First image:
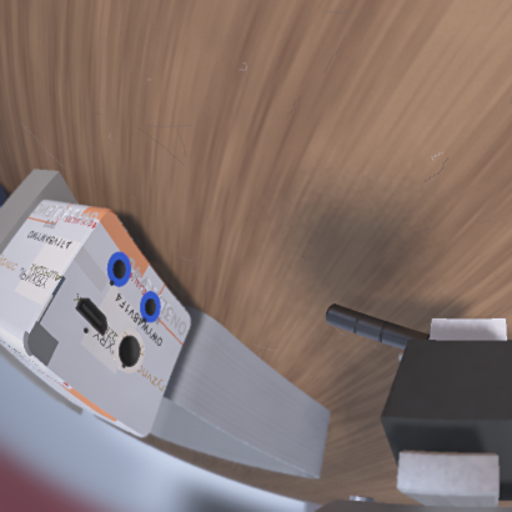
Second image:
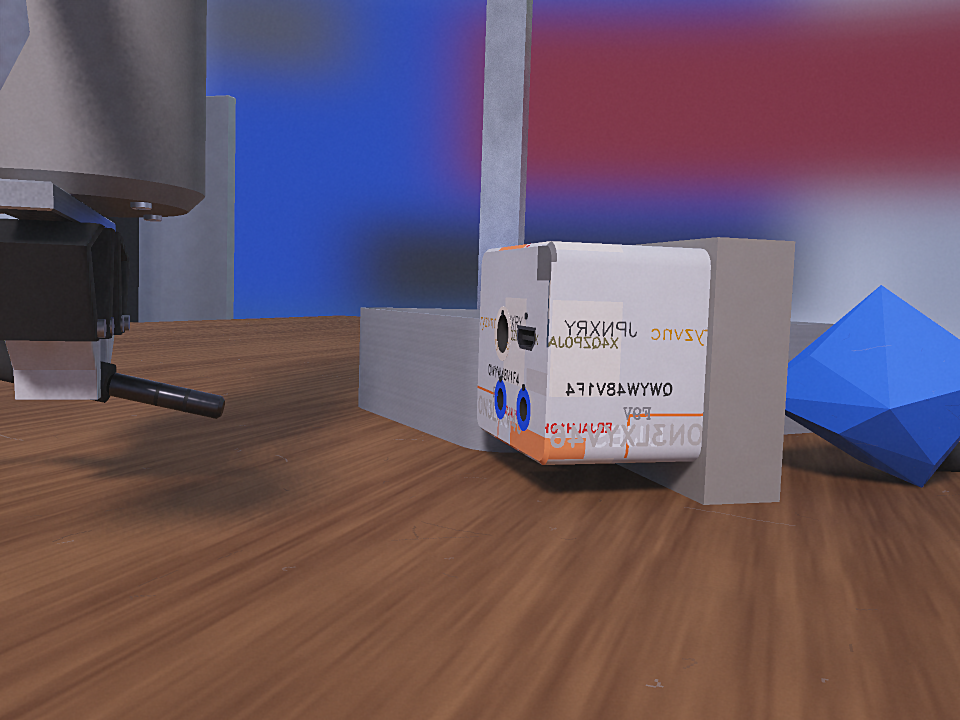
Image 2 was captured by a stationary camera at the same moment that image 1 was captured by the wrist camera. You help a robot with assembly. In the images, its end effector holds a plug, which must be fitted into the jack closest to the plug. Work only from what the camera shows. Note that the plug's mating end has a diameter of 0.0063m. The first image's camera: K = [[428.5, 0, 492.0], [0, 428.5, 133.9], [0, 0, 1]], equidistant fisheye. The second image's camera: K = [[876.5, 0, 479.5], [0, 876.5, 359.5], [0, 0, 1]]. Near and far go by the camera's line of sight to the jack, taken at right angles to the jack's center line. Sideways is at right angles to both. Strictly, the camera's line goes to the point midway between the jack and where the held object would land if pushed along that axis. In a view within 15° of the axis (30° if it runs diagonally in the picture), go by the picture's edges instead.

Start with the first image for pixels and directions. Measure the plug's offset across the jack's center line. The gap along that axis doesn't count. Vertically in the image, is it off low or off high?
Low
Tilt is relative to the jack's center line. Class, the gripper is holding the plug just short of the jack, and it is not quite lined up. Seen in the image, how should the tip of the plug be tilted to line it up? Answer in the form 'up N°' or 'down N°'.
down 15°
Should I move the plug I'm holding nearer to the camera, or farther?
I should move it nearer.
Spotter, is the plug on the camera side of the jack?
No
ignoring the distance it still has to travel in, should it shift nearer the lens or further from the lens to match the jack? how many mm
nearer the lens, 4.4 mm
